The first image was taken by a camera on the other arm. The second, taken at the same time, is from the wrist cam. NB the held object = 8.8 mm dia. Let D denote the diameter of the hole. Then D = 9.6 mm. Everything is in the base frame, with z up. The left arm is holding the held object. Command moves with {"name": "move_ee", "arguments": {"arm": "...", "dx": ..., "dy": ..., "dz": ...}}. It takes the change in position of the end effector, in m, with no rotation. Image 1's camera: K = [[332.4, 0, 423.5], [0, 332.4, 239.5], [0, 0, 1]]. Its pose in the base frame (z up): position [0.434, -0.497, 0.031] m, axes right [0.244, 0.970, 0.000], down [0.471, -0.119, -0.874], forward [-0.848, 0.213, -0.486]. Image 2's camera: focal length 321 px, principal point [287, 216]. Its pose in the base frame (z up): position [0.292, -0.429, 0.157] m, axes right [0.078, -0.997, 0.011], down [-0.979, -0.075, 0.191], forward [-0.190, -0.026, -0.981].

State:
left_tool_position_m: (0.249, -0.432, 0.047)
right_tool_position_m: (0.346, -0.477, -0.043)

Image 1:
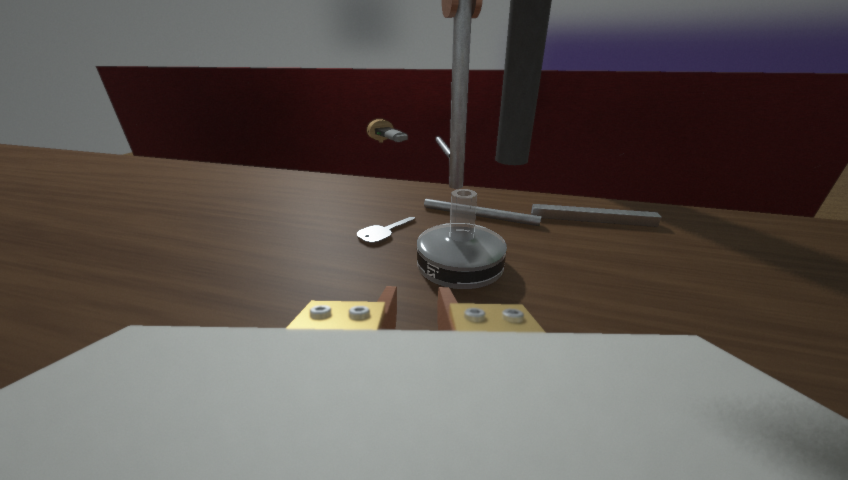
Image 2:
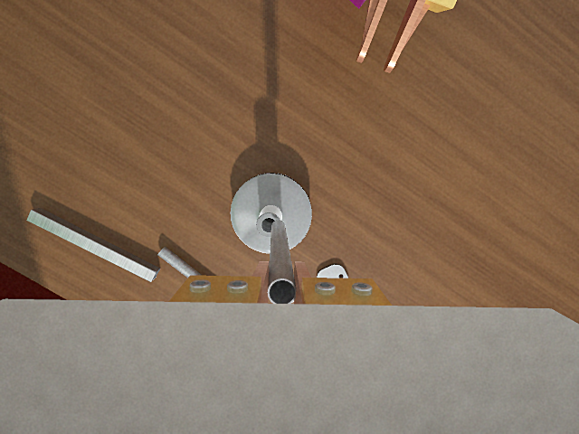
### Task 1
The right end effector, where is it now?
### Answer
(0.346, -0.477, -0.043)
